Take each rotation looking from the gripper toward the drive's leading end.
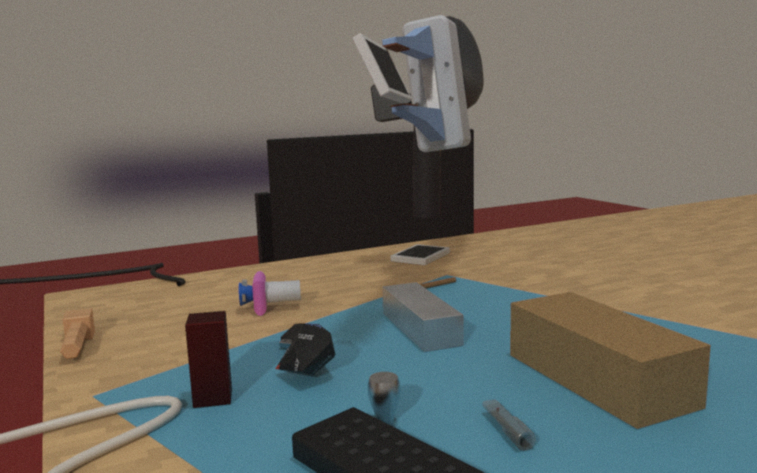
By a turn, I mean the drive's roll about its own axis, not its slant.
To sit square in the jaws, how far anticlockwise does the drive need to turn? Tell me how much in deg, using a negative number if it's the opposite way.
19
